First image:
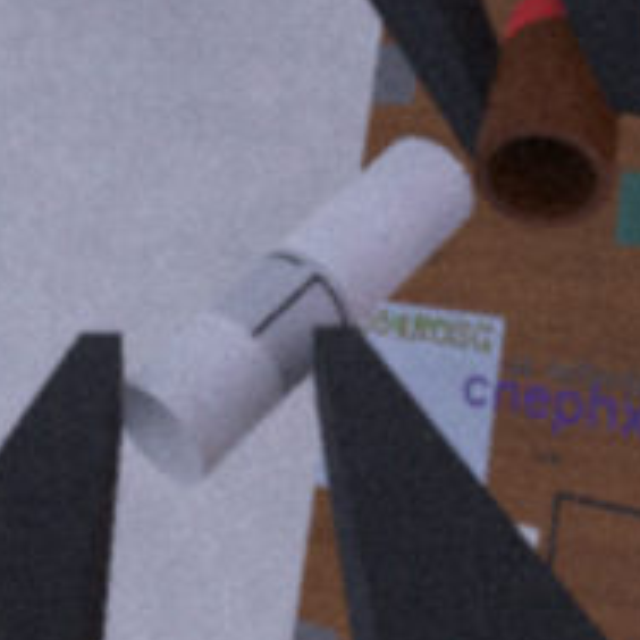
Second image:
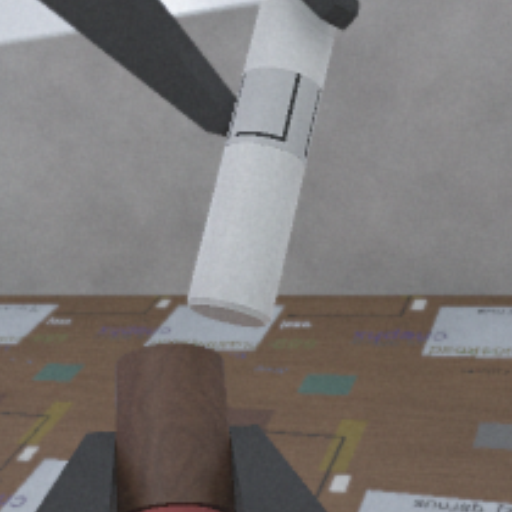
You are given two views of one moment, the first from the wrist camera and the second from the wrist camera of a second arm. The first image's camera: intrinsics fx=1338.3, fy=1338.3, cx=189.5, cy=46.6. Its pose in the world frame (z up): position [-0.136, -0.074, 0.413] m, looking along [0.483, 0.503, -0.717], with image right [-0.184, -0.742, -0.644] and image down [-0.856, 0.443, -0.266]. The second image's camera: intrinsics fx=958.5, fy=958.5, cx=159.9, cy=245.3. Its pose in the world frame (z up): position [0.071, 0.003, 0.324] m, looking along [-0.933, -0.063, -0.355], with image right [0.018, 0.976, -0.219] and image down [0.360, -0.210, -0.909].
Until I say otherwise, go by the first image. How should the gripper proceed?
Swing the held sample tube's tail end 23° right and 3° toward the camera, pivoting on its tip. Shift the held sample tube 1.39 cm right and 0.14 cm toward the camera. Then slide it straight in.
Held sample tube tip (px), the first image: [433, 178]
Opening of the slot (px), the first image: [541, 177]
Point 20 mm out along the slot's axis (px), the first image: [521, 281]
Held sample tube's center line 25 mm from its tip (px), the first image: [320, 283]
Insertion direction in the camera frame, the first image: [0.32, -0.57, 0.76]
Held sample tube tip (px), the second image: [227, 316]
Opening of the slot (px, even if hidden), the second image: [169, 366]
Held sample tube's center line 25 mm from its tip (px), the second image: [261, 173]
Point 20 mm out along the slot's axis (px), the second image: [164, 264]
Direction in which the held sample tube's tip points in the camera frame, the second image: [-0.24, 0.94, -0.24]
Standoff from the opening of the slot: 0.39 cm
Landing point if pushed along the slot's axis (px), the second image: [229, 337]
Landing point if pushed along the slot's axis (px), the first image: [438, 160]
